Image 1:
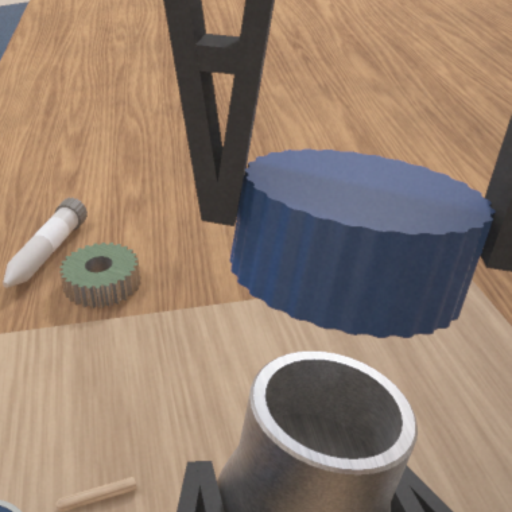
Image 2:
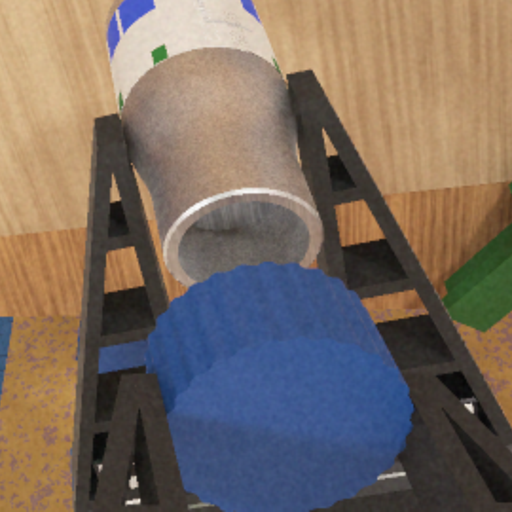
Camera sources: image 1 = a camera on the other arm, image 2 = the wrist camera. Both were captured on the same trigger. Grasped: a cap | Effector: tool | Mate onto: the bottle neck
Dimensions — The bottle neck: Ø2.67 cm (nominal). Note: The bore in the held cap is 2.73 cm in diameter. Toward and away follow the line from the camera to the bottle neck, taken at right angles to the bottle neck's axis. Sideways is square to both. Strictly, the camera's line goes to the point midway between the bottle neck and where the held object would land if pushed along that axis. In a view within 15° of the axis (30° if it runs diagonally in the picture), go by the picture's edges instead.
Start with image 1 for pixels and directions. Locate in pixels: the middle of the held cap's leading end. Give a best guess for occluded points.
[340, 277]
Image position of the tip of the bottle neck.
[332, 405]
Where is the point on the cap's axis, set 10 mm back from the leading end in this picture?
[356, 216]
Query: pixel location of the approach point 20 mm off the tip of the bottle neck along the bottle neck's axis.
[360, 312]
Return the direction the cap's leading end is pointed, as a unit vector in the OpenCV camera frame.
[-0.06, 0.89, 0.44]
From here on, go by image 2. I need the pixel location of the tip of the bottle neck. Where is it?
[243, 247]
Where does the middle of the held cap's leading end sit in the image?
[257, 351]
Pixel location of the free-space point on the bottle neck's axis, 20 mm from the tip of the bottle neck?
[272, 347]
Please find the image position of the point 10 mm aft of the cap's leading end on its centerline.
[276, 404]
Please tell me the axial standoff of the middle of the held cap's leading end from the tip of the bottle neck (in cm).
2.3
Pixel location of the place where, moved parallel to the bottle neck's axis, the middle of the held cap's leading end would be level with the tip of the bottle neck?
[225, 233]
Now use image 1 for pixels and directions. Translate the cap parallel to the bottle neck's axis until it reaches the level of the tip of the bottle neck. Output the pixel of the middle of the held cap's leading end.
[310, 386]
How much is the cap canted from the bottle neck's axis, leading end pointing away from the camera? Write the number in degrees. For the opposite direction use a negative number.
-10
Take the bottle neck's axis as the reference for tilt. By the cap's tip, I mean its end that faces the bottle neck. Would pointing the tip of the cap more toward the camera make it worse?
Yes
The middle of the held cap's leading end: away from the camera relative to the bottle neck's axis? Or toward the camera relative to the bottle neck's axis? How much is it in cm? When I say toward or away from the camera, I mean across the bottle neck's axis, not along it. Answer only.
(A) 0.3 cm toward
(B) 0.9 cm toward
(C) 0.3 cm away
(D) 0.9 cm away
C
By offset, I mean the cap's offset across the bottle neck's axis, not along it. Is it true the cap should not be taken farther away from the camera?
Yes
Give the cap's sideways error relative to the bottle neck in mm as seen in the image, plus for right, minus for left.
-4 mm
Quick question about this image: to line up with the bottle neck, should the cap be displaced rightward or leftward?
It should be displaced rightward.
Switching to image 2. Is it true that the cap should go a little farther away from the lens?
Yes
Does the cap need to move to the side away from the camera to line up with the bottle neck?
Yes
